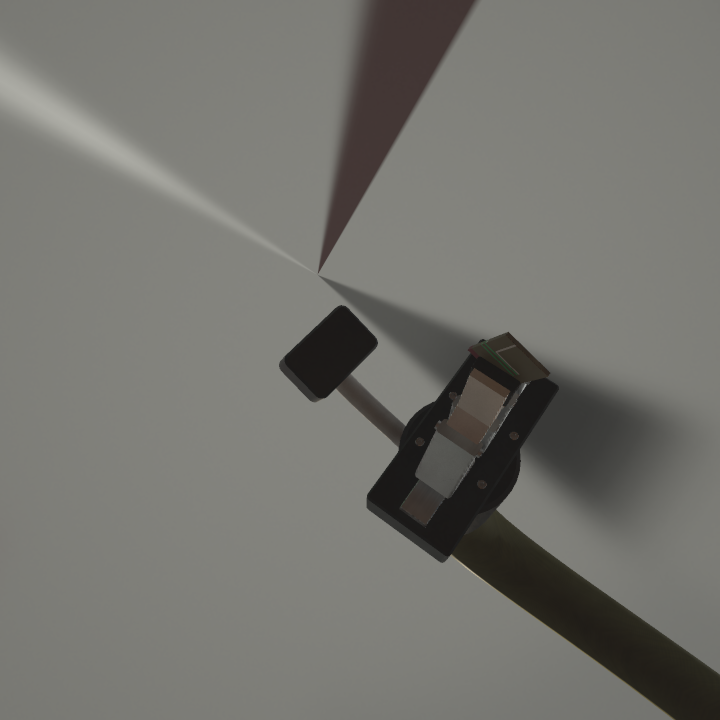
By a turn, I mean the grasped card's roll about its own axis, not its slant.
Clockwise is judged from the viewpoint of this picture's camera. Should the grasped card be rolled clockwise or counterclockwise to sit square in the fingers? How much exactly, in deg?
counterclockwise, 1°
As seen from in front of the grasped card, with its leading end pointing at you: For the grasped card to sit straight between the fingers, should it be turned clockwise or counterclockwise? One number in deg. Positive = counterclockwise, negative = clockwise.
1
